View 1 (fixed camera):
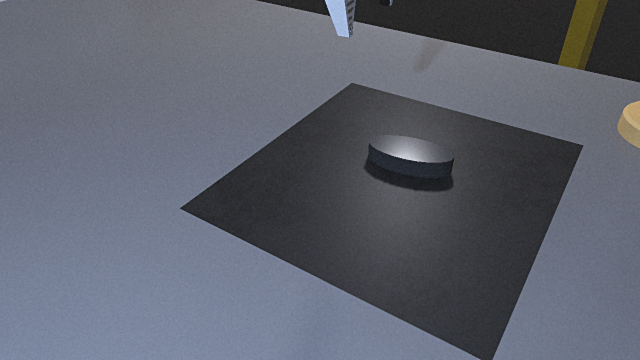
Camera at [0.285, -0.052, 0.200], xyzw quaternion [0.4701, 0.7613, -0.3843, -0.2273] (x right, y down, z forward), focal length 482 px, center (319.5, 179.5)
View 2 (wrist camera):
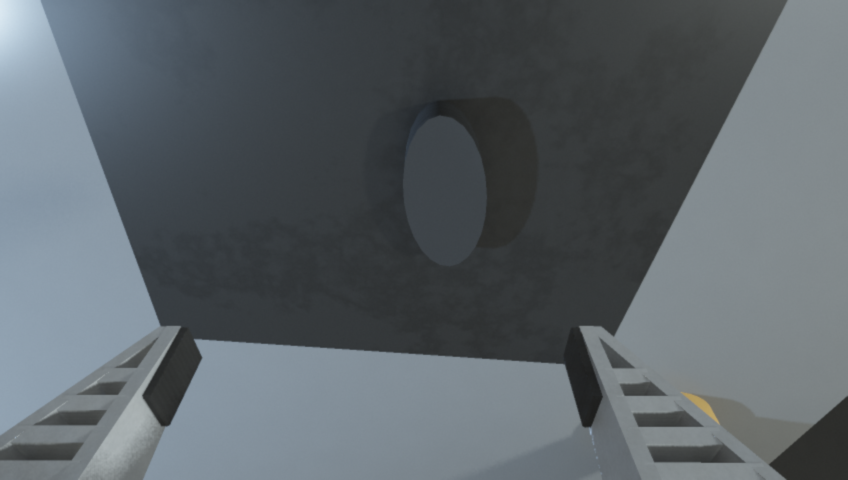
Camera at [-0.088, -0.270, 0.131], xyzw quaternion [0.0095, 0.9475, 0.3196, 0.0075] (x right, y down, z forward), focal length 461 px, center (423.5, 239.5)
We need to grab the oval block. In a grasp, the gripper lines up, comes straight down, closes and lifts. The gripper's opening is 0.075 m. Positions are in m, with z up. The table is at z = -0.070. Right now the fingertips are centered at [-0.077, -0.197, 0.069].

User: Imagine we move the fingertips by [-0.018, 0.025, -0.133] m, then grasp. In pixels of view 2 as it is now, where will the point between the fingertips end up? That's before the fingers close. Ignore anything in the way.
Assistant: [446, 152]

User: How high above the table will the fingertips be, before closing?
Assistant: 0.006 m

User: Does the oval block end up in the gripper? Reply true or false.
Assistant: true

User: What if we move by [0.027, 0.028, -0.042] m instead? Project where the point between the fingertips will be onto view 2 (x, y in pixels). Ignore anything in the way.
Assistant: [311, 297]

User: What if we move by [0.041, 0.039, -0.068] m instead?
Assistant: [293, 270]

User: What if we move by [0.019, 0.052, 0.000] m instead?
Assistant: [326, 471]

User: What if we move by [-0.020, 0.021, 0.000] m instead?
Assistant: [472, 401]

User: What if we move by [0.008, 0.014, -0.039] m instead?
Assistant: [368, 268]

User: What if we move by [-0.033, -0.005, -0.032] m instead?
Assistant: [520, 228]

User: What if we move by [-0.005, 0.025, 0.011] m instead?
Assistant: [408, 459]

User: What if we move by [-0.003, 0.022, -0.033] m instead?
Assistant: [406, 302]
